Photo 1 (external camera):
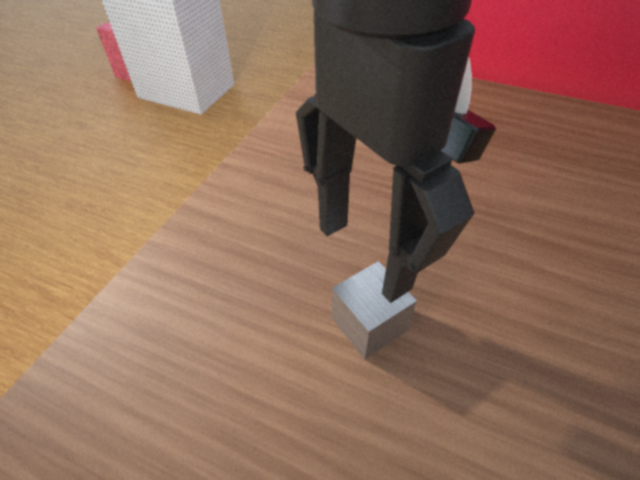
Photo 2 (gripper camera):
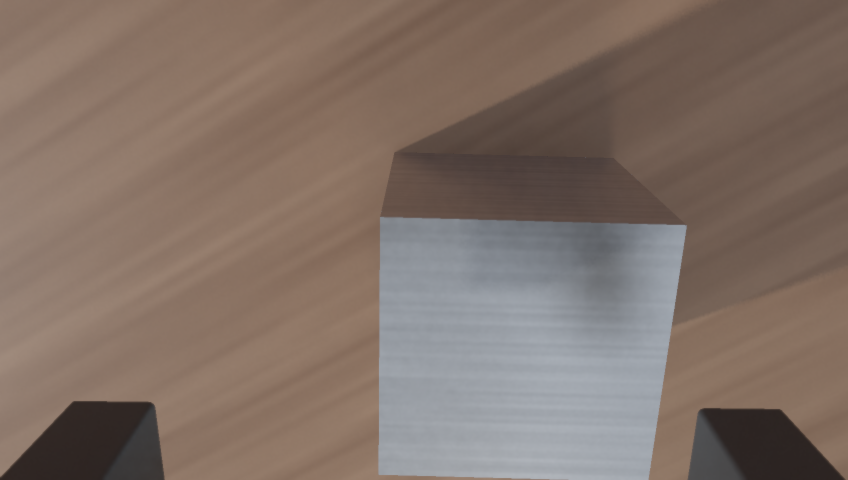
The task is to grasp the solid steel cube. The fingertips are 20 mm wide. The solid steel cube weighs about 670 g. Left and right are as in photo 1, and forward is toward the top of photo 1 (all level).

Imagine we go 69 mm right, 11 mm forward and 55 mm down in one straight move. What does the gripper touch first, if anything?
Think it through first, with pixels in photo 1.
Path of the gripper's tip: [363, 257] to [442, 288]
Height above the table: 73 mm to 18 mm
Nothing is in the way.
Answer: Nothing
